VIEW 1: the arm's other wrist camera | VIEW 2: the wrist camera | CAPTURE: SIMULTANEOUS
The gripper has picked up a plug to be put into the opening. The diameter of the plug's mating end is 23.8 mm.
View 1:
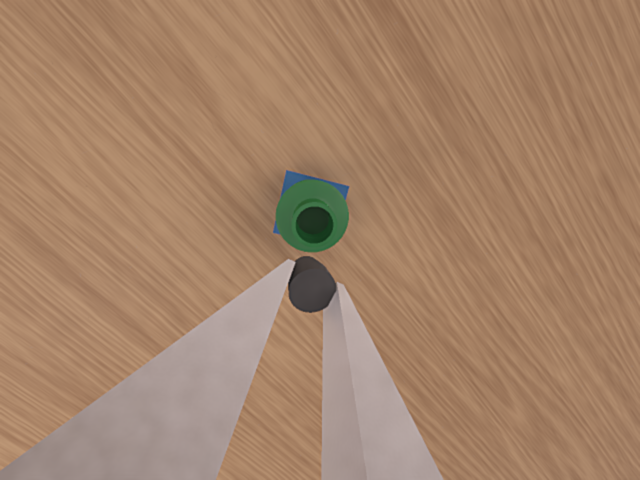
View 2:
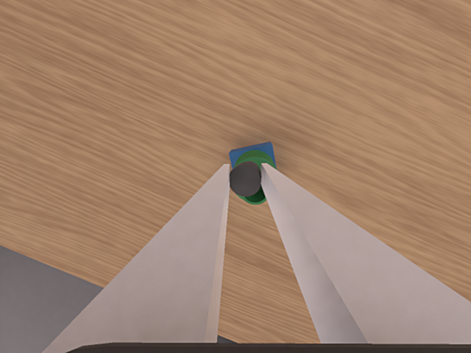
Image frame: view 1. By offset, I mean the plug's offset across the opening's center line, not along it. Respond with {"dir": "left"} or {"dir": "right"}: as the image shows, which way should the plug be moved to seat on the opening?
{"dir": "right"}
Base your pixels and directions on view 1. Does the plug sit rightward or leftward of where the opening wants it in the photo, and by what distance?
Leftward, 9 mm
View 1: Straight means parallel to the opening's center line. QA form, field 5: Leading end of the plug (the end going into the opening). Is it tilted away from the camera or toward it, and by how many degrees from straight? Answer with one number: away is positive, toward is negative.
-3.7°
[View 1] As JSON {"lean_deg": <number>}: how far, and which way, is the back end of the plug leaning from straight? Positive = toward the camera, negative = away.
{"lean_deg": -3.7}
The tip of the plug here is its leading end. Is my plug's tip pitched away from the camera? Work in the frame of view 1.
No.
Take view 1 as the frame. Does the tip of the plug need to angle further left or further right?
Further right
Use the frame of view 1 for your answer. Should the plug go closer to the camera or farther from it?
Closer
